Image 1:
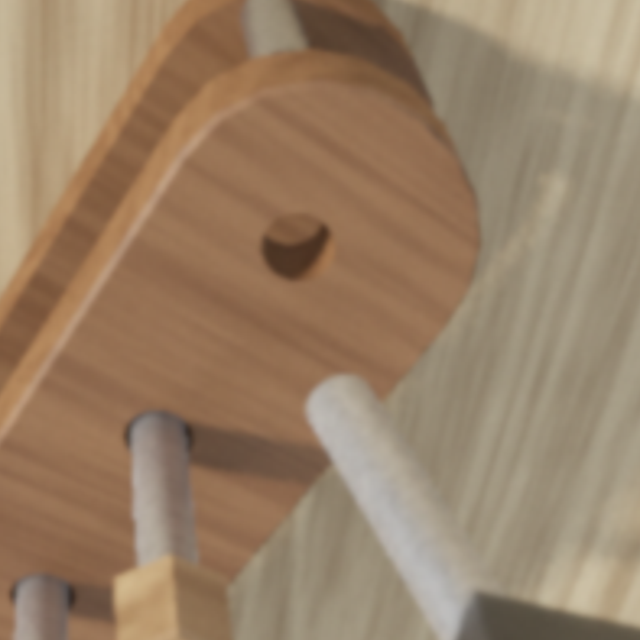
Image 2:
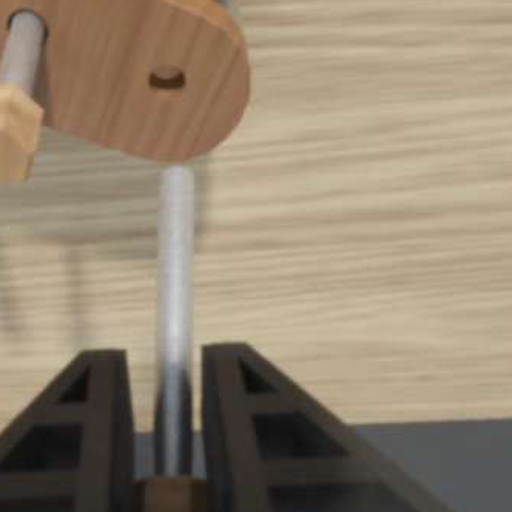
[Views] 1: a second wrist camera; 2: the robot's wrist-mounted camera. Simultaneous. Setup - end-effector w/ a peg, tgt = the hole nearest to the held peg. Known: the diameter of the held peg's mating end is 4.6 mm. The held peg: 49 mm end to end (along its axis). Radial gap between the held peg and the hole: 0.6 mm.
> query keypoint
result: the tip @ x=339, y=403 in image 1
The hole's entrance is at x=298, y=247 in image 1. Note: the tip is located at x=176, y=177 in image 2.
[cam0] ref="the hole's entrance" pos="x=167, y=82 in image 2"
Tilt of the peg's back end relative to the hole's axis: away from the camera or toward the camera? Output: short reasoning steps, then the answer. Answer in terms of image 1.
Tip at x=339, y=403
10 mm back along its center line: x=400, y=500
If it were straight, that would be at x=362, y=495
The difference has a component of 16.7 px away from the camera
At about 12.33 px/mm, that's 16.7 / 12.33 = 1.4 mm
Its back end leans asin(1.4 / 10) = 8° that way, so its tip points toward the camera
Answer: Away

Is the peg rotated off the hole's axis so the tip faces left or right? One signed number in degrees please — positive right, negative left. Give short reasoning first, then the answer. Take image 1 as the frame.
Tip at x=339, y=403
10 mm back along its center line: x=400, y=500
If it were straight, that would be at x=362, y=495
The difference has a component of 36.1 px right
At about 15.99 px/mm, that's 36.1 / 15.99 = 2.3 mm
Its back end leans asin(2.3 / 10) = 13° that way, so its tip points left
Answer: -13

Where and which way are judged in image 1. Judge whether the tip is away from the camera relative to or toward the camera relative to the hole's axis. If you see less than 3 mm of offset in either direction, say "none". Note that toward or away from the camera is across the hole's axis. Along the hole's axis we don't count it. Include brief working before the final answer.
Image 1: tip at x=339, y=403, hole at x=298, y=247
Image 2: tip at x=176, y=177, hole at x=167, y=82
Let g be the gap along the axis, d the offset away from image 1's camera, and s the offset to the right in image 1
s ≈ 0.2 mm
In image 1 it looks 10.1 mm out along the axis: 0.48 g + 0.88 d = 10.1
In image 2 it looks 1.0 mm across the axis (right is positive): -0.92 d + 0.39 s = 1.0
Solving: g = 22.9 mm, d = -1.0 mm
Answer: none

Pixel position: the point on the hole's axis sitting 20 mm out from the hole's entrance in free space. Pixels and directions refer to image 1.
x=332, y=389

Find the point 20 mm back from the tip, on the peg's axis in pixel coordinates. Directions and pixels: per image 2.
x=174, y=315

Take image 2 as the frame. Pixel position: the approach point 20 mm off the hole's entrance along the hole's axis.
x=169, y=164

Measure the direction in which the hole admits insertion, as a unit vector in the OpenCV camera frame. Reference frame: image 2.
[0.00, -0.83, 0.56]

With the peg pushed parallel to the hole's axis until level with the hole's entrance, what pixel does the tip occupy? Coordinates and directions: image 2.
x=173, y=81

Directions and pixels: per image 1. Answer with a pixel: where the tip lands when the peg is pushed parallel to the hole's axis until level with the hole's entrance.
x=298, y=236

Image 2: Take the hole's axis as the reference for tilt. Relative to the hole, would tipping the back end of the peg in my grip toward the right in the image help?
Yes

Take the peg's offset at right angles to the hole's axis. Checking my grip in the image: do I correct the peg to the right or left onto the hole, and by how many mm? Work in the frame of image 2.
Left, 1.0 mm
